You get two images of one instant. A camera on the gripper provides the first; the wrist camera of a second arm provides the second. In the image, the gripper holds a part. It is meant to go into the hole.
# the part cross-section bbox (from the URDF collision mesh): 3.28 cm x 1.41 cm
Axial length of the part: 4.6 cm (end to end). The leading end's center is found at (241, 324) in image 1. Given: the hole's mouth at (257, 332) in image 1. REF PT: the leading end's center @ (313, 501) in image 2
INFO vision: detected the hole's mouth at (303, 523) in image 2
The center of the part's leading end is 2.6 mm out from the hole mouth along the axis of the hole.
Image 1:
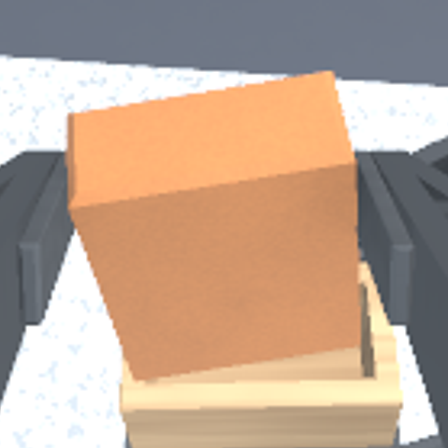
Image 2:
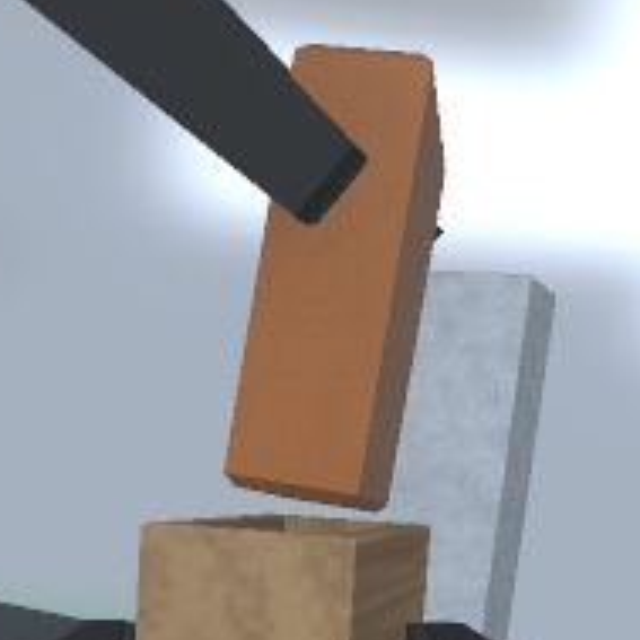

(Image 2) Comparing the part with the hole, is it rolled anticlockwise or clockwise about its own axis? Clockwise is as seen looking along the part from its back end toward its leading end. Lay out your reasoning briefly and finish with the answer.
Across its leading end, its midline runs from (264, 493) to (362, 509)
Matched to the hole, that would run from (266, 493) to (361, 509)
So it's rolled about 6° anticlockwise
So: anticlockwise
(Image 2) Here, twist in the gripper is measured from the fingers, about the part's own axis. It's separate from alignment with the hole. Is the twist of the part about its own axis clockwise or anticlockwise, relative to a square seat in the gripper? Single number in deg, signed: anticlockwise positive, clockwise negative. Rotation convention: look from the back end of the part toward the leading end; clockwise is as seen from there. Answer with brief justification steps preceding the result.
Across its leading end, its midline runs from (264, 493) to (362, 509)
Square in the fingers, that would run from (266, 493) to (361, 509)
So it's rolled about 7° anticlockwise
So: 7
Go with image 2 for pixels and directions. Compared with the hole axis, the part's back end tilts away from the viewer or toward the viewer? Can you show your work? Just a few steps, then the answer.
If it were straight, the part would be seen about 88° from end-on
It's seen about 91° from end-on
Its back end leans 91 - 88 = 3° away from the viewer, so its leading end points toward the viewer
So: away
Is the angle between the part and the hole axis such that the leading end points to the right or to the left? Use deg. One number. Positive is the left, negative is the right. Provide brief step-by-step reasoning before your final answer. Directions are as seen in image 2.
Leading end at (313, 501)
30 mm back along its center line: (357, 244)
If it were straight, that would be at (329, 239)
The difference has a component of 28.4 px to the right
At about 8.71 px/mm, that's 28.4 / 8.71 = 3.3 mm
Its back end leans asin(3.3 / 30) = 6° that way, so its leading end points to the left
So: 6
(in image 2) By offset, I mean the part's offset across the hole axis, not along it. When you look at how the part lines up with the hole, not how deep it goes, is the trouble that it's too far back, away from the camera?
Yes
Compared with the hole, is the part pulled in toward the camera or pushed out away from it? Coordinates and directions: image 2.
Pushed out
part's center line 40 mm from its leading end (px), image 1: (209, 161)
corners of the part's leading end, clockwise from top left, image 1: (138, 305), (335, 274), (351, 343), (143, 376)
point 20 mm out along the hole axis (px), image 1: (255, 273)
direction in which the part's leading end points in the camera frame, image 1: [0.13, 0.66, 0.74]
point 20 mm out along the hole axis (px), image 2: (314, 347)
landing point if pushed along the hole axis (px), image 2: (311, 523)
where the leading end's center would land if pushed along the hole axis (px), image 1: (242, 331)
